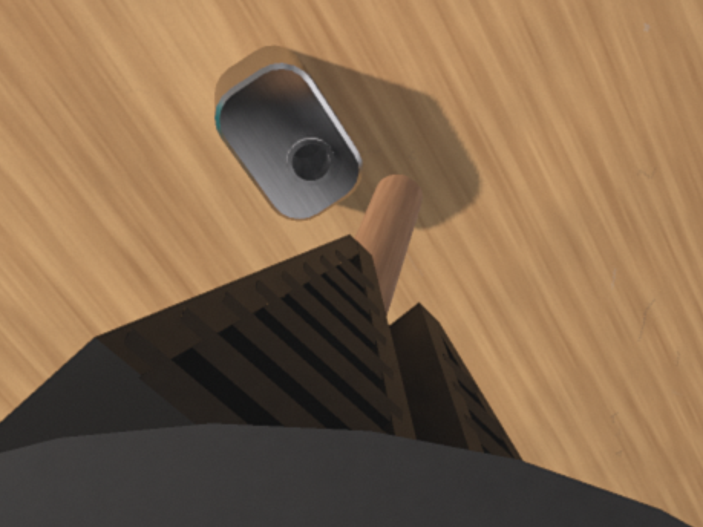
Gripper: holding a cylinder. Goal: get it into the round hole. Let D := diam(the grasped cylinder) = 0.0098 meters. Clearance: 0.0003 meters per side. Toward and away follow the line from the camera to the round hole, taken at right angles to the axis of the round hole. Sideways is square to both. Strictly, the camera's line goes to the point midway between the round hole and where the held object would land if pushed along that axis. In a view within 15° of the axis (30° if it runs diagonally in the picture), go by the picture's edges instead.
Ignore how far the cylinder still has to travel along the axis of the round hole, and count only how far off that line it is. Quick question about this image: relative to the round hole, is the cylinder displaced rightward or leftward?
It's displaced rightward.
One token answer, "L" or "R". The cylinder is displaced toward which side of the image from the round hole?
R
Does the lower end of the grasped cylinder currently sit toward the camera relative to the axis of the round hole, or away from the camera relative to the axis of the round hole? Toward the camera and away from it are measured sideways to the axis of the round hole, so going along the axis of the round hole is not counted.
toward
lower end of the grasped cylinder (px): [398, 196]
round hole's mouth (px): [311, 162]
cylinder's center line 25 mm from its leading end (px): [377, 253]
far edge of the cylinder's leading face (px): [407, 217]
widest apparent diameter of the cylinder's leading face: 48 px
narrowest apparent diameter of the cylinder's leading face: 43 px
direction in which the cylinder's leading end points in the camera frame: [0.17, -0.47, 0.87]
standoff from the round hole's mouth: 59.8 mm
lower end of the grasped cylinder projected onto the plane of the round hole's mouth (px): [355, 125]
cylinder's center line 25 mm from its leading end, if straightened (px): [426, 241]
